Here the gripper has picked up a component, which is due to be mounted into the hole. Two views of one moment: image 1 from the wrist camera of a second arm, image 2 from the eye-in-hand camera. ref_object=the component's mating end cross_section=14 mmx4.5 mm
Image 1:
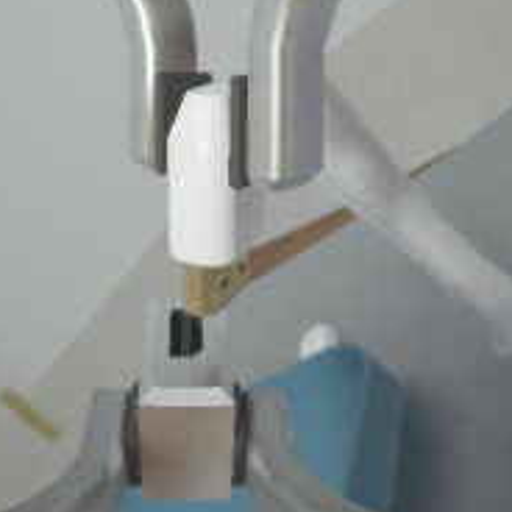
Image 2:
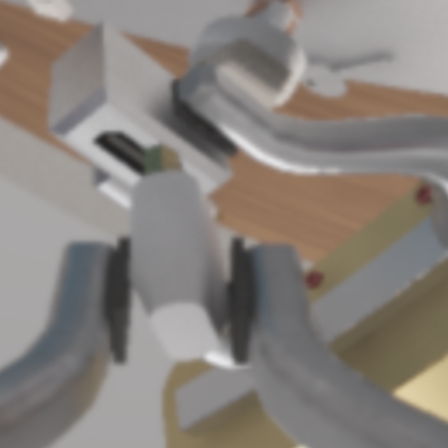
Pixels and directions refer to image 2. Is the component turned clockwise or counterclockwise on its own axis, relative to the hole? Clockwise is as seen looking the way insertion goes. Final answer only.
Clockwise
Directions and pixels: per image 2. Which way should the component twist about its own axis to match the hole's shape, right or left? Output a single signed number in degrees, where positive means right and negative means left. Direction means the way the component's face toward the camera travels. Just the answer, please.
-28
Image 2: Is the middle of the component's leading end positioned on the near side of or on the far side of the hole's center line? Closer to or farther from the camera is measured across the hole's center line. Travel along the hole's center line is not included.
Near side
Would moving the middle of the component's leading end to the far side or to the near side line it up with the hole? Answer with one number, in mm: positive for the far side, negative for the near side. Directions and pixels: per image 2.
+1
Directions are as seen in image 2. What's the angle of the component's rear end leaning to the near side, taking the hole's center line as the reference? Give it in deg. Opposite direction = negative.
+2
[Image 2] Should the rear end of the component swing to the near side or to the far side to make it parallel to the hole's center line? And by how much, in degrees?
Far side, 2 degrees
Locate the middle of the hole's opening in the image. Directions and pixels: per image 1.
[186, 332]
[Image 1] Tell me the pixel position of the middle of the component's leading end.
[220, 297]
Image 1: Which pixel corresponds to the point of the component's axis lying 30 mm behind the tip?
[219, 105]
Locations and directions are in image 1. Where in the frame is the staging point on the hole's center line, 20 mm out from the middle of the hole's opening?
[186, 220]
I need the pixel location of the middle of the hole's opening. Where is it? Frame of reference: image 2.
[134, 156]
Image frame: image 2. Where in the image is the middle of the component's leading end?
[172, 177]
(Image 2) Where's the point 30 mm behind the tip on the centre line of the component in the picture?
[184, 319]
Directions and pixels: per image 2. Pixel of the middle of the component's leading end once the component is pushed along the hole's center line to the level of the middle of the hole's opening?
[167, 146]
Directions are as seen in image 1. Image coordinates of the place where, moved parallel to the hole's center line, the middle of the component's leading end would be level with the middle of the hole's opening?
[219, 339]
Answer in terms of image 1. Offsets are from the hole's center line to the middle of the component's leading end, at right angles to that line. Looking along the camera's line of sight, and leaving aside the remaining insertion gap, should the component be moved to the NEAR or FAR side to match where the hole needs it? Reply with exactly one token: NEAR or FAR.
FAR
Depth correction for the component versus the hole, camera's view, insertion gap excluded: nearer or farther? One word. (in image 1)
farther
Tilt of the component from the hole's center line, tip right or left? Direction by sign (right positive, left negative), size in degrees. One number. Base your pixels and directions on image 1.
+1
